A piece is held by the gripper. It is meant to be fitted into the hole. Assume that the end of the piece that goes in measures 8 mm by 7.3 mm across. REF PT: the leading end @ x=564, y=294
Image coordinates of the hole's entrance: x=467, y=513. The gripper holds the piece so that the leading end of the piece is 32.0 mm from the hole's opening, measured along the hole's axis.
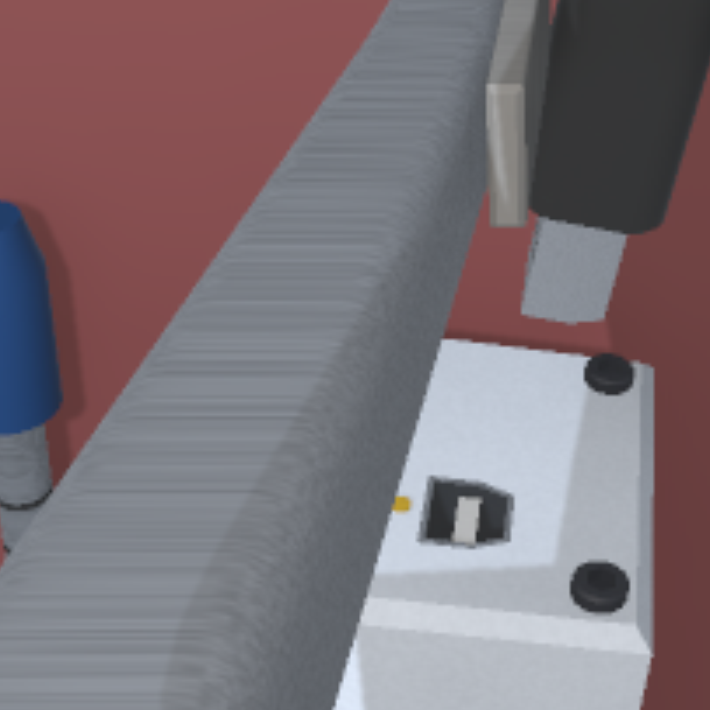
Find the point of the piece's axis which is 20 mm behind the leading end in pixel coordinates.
x=611, y=114
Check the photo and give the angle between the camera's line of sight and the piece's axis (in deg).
50°
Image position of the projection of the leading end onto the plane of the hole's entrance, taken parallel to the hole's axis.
x=519, y=562
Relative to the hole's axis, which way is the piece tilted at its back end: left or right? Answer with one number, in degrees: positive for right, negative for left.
4
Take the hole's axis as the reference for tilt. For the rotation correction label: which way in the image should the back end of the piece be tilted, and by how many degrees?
Left, 4°
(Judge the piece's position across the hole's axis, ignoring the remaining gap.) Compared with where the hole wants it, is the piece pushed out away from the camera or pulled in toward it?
Pulled in
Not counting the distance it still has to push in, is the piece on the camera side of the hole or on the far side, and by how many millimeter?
On the camera side, 5.8 mm.
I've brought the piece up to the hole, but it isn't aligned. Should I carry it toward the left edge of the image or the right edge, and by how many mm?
The left edge, 5.8 mm
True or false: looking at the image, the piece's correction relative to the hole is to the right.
False
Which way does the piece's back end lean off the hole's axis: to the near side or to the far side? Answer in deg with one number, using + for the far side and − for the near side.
-5
